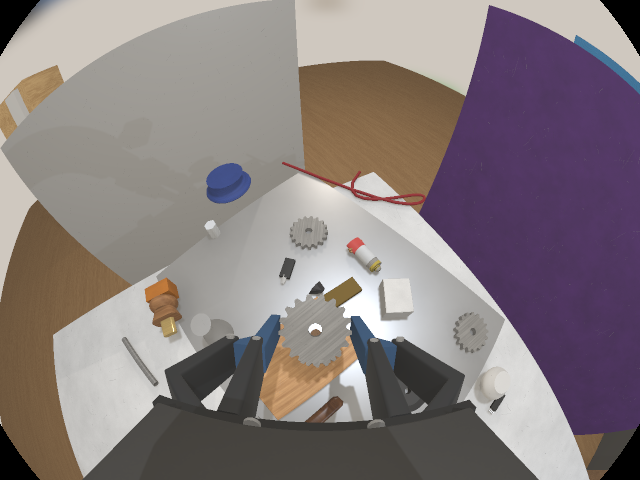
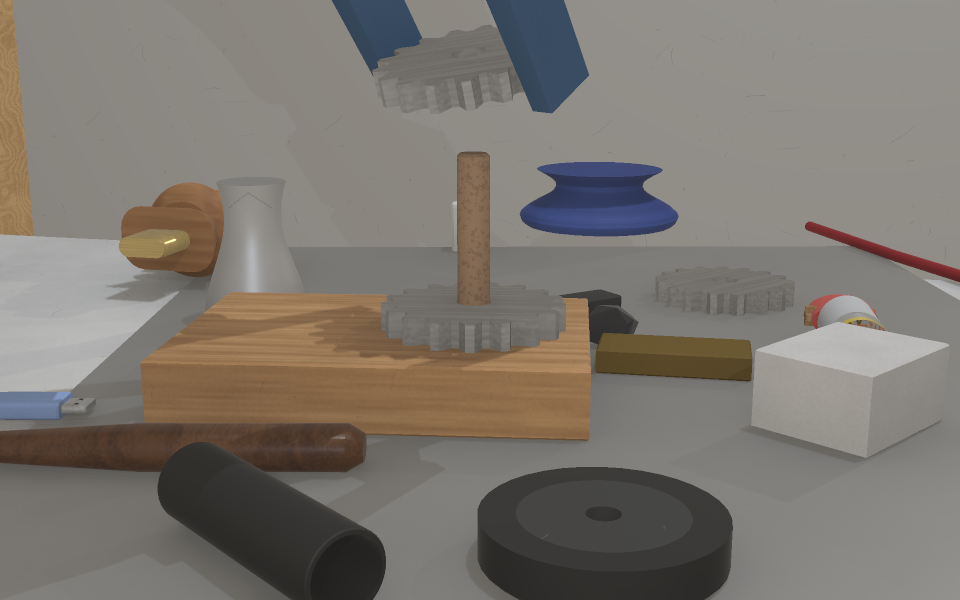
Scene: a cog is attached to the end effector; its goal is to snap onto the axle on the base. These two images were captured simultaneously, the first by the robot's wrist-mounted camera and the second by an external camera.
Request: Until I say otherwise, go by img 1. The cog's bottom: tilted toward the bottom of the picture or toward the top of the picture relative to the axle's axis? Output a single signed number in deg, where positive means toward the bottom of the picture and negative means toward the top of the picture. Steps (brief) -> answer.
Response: Bottom at (315, 329)
10 mm back along its center line: (315, 330)
If it were straight, that would be at (314, 326)
The difference has a component of 4.0 px toward the bottom of the picture
At about 1.36 px/mm, that's 4.0 / 1.36 = 2.9 mm
Its upper end leans asin(2.9 / 10) = 17° that way, so its bottom points toward the top of the picture
Answer: -17
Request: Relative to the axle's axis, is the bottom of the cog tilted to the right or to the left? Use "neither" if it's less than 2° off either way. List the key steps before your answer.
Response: Bottom at (315, 329)
10 mm back along its center line: (315, 330)
If it were straight, that would be at (314, 326)
The difference has a component of 0.7 px to the right
At about 1.43 px/mm, that's 0.7 / 1.43 = 0.5 mm
Its upper end leans asin(0.5 / 10) = 3° that way, so its bottom points to the left
Answer: Left
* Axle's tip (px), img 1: (315, 334)
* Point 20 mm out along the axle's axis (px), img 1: (315, 329)
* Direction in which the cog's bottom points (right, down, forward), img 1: [-0.04, 0.29, 0.96]
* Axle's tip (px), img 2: (473, 152)
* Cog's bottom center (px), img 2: (473, 79)
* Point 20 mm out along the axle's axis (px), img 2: (473, 79)
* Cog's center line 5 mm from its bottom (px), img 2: (469, 61)
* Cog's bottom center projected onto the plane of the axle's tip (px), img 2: (473, 152)
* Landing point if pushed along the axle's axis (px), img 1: (315, 334)
